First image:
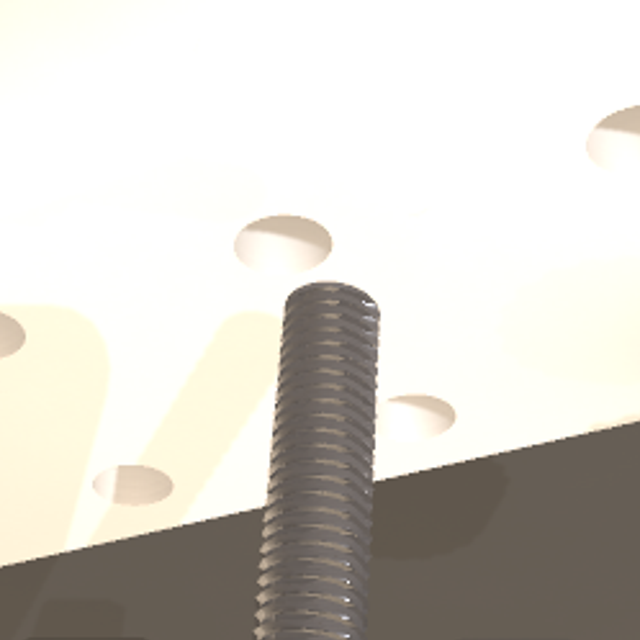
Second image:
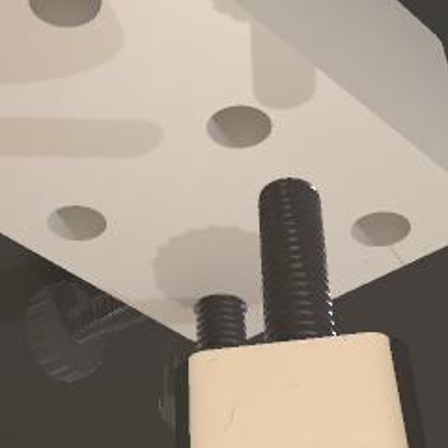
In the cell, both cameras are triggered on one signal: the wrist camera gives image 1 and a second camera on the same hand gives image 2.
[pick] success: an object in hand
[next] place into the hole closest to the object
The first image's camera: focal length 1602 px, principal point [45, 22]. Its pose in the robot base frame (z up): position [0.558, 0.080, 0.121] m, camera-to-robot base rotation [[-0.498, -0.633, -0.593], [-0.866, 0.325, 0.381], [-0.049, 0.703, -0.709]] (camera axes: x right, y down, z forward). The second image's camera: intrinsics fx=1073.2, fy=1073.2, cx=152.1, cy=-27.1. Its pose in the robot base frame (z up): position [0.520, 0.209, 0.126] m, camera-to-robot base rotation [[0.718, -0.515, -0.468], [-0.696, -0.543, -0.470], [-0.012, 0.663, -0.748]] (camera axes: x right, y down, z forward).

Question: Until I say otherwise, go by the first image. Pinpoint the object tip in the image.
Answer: [332, 308]
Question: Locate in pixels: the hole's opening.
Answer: [282, 245]
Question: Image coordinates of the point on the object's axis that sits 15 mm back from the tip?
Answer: [321, 471]
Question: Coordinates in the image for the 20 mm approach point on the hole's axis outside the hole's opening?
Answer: [296, 446]
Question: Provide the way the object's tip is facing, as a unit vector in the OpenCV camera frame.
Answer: [0.18, -0.70, 0.70]
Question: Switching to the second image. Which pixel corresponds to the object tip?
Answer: [288, 198]
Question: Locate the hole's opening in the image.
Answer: [239, 127]
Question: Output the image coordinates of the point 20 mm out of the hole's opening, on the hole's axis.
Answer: [247, 256]
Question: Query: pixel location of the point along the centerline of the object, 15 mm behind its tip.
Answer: [296, 293]
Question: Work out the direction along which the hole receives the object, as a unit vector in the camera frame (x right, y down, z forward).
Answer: [0.01, -0.66, 0.75]
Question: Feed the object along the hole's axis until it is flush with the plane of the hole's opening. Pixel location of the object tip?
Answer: [282, 135]
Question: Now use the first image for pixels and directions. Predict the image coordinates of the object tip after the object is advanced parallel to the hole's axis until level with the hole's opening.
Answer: [322, 209]
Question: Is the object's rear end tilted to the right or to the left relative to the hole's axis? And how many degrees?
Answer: 8 degrees left
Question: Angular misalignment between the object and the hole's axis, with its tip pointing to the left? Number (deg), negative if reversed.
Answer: -8
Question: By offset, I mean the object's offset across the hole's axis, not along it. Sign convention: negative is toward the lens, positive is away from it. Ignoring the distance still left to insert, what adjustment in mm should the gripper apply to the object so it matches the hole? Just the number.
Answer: 5
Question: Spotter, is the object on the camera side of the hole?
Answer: Yes
